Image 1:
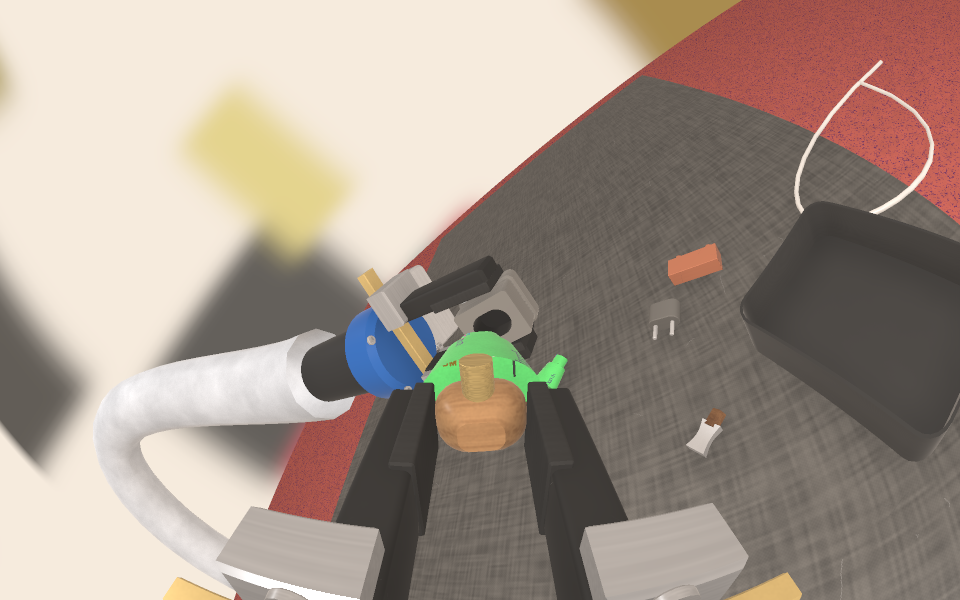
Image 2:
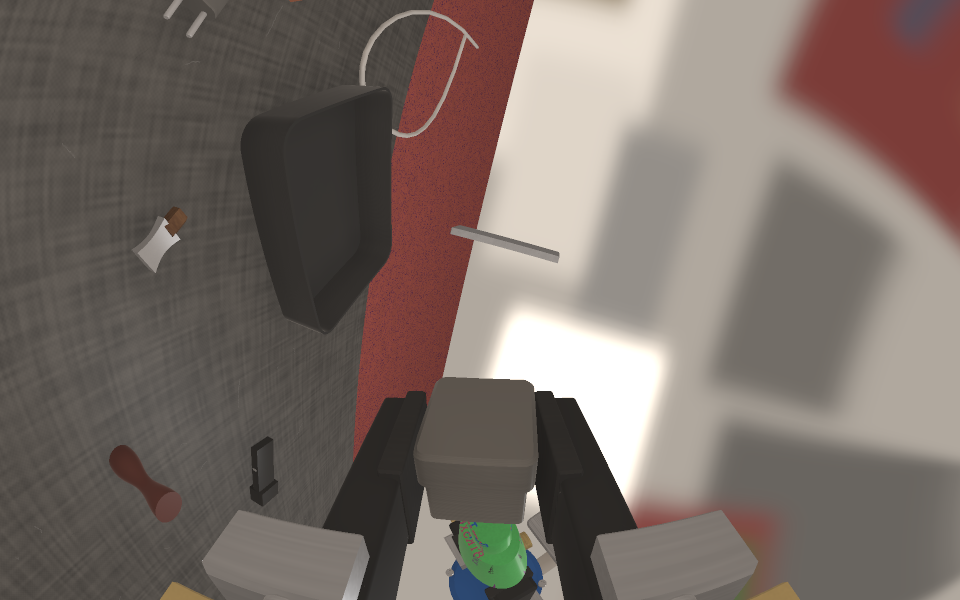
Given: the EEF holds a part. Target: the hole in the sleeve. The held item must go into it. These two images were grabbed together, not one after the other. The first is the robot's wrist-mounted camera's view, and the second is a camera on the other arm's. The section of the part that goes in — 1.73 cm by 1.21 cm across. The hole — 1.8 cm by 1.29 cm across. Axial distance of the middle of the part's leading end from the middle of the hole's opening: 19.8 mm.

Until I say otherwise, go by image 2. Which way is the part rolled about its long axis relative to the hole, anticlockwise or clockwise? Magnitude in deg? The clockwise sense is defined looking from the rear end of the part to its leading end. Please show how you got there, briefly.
Across its leading end, its midline runs from [470, 528] to [504, 512]
Matched to the hole, that would run from [468, 519] to [506, 521]
So it's rolled about 30° clockwise
=> 30° clockwise

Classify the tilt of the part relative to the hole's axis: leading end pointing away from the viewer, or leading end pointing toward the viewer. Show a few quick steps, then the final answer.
Leading end at [487, 520]
50 mm back along its center line: [493, 555]
If it were straight, that would be at [487, 584]
The difference has a component of 27.2 px away from the viewer
At about 2.0 px/mm, that's 27.2 / 2.0 = 13.6 mm
Its rear end leans asin(13.6 / 50) = 16° that way, so its leading end points toward the viewer
=> toward

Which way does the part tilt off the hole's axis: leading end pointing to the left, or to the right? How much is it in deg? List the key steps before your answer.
Leading end at [487, 520]
50 mm back along its center line: [493, 555]
If it were straight, that would be at [487, 584]
The difference has a component of 6.0 px to the right
At about 2.45 px/mm, that's 6.0 / 2.45 = 2.4 mm
Its rear end leans asin(2.4 / 50) = 3° that way, so its leading end points to the left
=> 3° left

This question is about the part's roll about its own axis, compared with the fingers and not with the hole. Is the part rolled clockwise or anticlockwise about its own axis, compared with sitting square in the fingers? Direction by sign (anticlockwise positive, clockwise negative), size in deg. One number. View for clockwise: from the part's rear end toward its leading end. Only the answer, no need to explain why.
4

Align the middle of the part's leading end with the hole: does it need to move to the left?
yes
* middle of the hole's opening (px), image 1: [492, 325]
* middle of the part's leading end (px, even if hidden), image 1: [480, 345]
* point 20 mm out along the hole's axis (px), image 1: [482, 349]
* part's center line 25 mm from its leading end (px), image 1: [480, 373]
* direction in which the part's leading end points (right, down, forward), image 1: [0.00, -0.25, 0.97]
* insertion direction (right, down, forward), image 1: [0.21, -0.41, 0.89]
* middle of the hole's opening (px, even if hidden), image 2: [481, 480]
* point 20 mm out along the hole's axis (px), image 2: [481, 520]
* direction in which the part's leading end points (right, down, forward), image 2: [-0.06, -0.80, -0.60]
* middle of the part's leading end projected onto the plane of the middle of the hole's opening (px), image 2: [487, 480]
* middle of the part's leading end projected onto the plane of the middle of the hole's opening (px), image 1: [490, 322]
